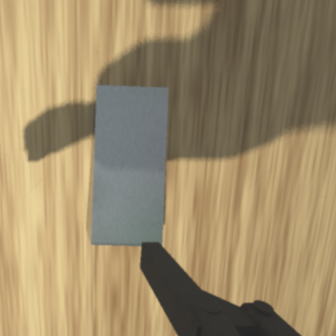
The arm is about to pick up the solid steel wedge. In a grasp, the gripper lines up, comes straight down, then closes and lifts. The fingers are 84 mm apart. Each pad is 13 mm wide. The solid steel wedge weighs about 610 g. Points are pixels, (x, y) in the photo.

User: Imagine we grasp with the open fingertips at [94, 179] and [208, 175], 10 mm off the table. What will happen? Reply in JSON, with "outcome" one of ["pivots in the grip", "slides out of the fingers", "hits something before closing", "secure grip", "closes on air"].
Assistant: {"outcome": "hits something before closing"}
